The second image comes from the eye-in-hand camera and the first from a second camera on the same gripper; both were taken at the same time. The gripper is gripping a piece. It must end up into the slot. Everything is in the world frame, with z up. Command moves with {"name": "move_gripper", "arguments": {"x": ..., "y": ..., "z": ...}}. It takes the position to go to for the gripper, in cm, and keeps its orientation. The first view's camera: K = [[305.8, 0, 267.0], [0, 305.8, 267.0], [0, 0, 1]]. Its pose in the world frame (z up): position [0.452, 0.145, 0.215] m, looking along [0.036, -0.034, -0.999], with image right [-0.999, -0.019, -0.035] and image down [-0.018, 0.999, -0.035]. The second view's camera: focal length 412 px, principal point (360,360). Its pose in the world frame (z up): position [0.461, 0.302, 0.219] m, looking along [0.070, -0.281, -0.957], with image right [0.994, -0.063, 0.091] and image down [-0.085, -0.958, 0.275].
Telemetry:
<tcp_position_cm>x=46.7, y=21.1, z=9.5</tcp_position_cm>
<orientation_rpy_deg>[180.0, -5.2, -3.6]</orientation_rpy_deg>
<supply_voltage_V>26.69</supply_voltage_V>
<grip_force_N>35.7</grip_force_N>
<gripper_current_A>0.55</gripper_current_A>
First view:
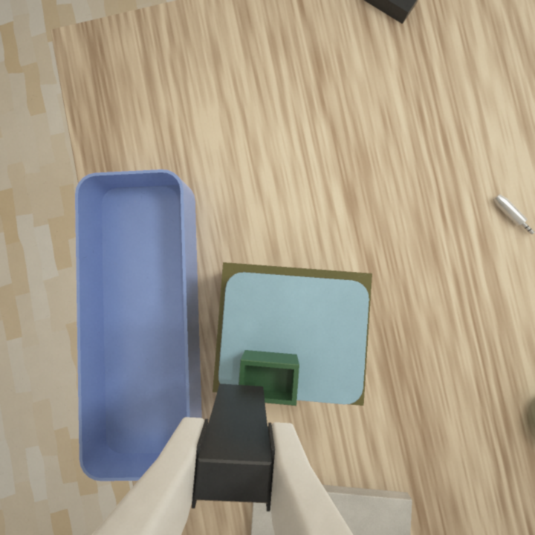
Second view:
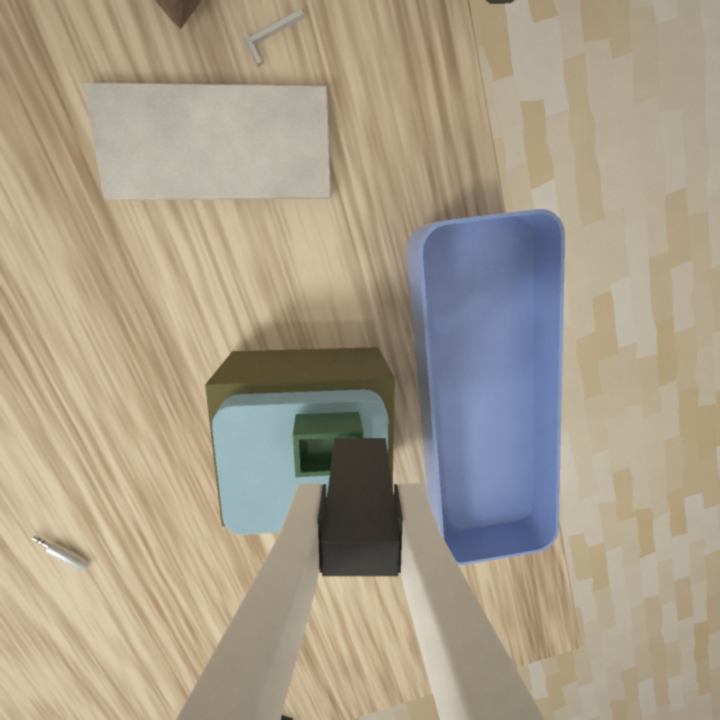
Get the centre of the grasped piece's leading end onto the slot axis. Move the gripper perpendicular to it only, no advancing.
{"name": "move_gripper", "arguments": {"x": 45.2, "y": 20.6, "z": 9.5}}
